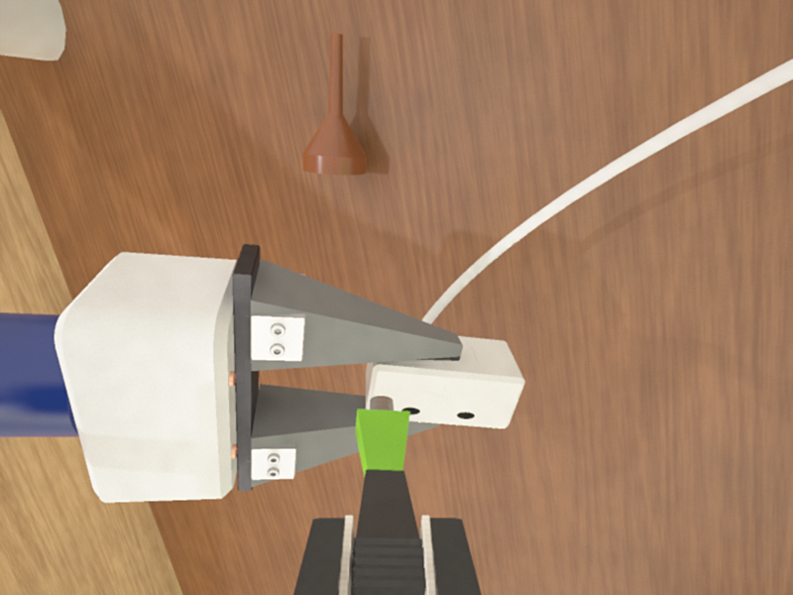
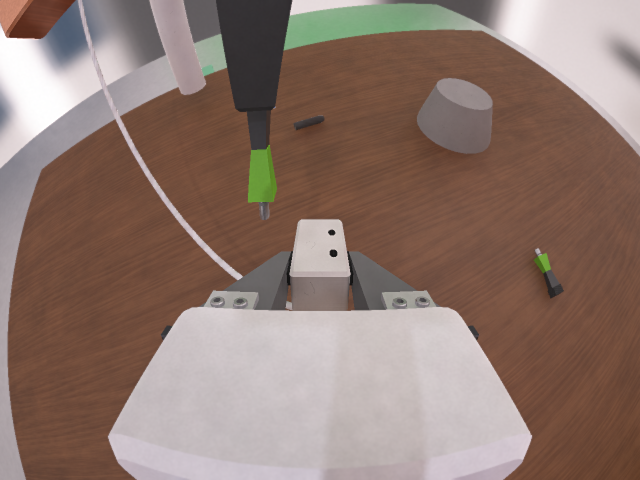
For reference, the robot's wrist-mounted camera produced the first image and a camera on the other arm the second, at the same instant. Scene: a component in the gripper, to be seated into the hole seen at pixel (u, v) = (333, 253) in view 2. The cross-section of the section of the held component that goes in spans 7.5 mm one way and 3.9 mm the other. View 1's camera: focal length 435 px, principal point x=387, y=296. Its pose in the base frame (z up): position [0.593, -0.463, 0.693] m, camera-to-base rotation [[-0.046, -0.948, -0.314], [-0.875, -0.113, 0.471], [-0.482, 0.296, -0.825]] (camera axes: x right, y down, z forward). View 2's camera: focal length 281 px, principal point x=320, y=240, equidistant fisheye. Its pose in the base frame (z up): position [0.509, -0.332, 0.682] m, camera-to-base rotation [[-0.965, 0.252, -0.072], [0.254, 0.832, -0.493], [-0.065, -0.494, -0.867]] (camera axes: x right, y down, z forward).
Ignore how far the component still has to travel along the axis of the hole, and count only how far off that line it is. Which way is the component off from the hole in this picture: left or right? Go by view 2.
left
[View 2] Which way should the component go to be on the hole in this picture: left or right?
right
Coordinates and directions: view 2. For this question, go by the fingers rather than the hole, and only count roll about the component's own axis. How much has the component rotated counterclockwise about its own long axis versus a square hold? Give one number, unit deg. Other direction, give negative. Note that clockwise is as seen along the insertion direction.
-6
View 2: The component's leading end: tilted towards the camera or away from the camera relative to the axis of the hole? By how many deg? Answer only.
0°
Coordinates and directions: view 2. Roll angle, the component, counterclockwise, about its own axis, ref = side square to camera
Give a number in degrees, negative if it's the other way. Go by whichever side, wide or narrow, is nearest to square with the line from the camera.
-9
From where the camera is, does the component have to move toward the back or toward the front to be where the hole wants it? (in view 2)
back
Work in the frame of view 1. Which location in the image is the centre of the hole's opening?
x=411, y=411
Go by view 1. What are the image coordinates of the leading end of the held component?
x=381, y=400
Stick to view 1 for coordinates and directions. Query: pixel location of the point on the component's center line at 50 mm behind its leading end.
x=387, y=565
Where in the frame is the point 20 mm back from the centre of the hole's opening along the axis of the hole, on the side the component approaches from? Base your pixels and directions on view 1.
x=415, y=450
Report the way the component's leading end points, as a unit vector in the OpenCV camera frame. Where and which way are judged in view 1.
[-0.03, -0.50, 0.87]
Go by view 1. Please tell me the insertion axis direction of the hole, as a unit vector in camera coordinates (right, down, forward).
[-0.04, -0.49, 0.87]
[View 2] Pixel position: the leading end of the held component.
x=264, y=216
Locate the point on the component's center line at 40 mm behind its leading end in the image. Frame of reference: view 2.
x=259, y=115
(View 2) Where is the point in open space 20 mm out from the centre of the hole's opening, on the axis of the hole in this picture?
x=334, y=215
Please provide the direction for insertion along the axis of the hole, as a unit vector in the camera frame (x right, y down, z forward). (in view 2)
[0.00, 0.88, 0.47]
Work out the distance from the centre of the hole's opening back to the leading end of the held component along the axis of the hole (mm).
27.1 mm
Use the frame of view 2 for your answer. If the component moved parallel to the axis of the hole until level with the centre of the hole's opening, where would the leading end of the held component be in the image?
x=270, y=272
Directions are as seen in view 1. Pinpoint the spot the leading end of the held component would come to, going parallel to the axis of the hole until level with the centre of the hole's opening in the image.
x=379, y=348
